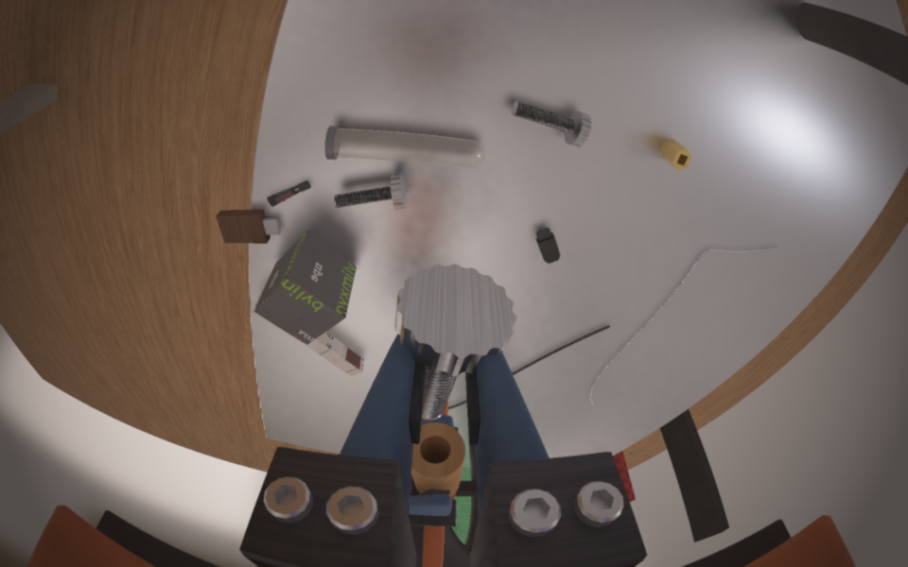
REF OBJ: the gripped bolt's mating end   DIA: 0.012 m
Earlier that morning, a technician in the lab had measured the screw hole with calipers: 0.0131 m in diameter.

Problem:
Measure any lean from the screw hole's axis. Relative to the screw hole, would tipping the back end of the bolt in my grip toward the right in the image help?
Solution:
No
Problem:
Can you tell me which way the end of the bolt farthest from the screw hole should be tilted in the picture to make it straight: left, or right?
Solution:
Left
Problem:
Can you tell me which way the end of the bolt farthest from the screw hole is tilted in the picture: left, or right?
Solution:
Right
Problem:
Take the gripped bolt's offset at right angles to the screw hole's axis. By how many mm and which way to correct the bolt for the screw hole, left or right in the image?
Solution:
1 mm right
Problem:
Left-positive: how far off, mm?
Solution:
1 mm
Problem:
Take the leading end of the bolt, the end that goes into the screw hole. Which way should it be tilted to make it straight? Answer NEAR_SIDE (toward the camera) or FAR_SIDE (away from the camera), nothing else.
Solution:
NEAR_SIDE
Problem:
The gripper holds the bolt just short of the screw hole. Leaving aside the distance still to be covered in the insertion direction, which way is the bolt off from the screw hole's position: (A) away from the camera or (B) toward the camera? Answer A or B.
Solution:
A
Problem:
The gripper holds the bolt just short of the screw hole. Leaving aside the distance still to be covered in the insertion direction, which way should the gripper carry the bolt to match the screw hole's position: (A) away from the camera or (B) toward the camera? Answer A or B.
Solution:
B
